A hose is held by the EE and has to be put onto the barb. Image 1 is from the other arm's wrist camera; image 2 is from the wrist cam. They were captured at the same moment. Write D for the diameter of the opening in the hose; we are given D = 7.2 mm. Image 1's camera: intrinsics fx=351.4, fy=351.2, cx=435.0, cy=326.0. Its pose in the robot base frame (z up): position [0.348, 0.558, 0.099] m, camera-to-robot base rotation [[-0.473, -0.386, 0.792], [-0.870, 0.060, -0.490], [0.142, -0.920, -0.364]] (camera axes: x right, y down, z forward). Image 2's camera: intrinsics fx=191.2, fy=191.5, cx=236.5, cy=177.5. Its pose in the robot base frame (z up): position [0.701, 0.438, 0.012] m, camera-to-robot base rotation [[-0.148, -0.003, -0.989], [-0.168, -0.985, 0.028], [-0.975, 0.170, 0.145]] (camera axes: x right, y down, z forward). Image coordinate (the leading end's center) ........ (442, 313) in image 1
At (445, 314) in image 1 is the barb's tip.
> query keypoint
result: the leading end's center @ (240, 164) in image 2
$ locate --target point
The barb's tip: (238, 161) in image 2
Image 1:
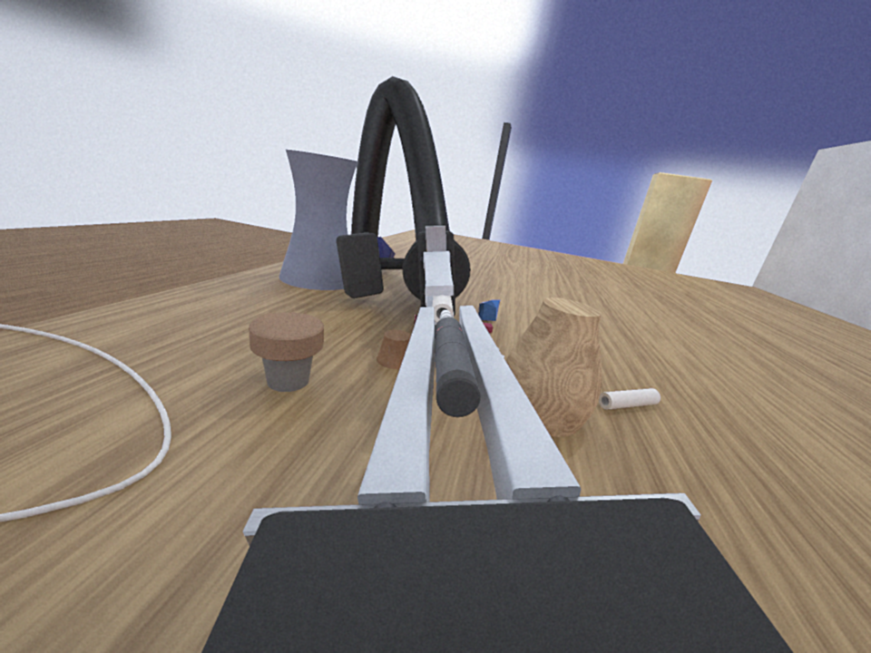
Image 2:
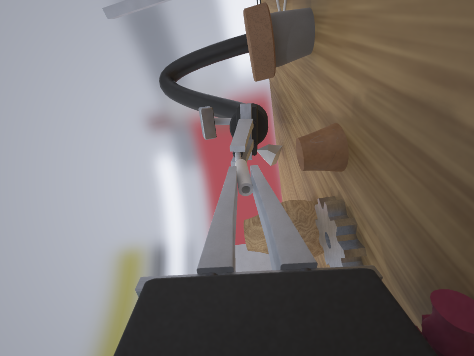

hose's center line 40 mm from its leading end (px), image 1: (442, 300)
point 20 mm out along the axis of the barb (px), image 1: (444, 305)
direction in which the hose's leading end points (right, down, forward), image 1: [-0.01, 0.26, -0.97]
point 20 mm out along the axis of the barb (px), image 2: (239, 169)
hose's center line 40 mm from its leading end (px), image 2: (244, 183)
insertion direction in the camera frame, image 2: [-0.02, -0.45, 0.89]
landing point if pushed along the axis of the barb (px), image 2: (240, 160)
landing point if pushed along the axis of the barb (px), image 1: (443, 318)
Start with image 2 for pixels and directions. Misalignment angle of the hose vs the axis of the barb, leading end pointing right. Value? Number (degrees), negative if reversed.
-2.3
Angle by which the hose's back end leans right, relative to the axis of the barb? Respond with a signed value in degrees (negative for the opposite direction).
2.3
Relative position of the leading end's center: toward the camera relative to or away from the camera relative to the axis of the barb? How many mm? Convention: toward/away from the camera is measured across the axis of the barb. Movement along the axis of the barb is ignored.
toward, 1 mm
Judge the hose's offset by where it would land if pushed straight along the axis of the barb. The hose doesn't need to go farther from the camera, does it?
Yes, it does.
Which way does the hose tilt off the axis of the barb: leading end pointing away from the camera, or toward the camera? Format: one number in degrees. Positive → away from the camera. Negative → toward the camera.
-1.5
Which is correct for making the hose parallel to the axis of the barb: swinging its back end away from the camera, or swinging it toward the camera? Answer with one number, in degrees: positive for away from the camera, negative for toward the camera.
-1.5
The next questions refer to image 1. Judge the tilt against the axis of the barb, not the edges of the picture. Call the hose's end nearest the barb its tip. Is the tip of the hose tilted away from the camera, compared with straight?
No
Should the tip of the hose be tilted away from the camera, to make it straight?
Yes
